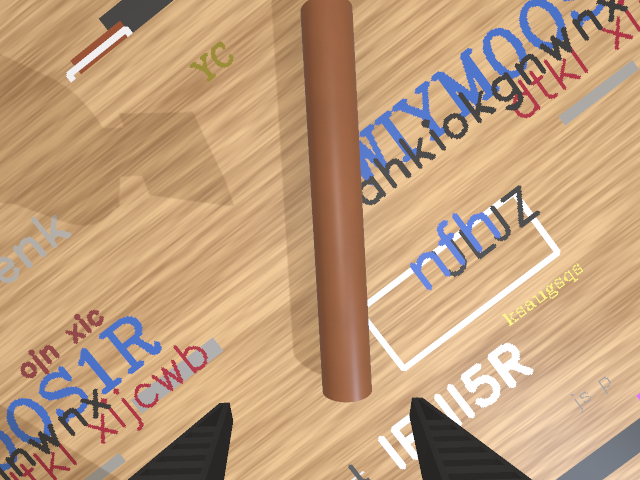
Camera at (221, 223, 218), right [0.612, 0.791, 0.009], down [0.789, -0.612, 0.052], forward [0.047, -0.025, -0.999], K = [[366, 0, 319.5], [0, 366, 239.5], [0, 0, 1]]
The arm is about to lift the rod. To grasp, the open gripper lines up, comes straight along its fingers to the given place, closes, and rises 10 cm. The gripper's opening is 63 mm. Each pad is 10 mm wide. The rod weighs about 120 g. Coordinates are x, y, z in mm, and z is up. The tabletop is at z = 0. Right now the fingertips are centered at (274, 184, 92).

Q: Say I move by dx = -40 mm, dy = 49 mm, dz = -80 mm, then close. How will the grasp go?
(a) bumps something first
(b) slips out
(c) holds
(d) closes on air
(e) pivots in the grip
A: c

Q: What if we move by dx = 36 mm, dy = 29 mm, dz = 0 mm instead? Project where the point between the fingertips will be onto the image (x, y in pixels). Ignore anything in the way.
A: (448, 438)

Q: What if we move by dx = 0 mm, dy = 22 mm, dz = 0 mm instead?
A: (371, 371)
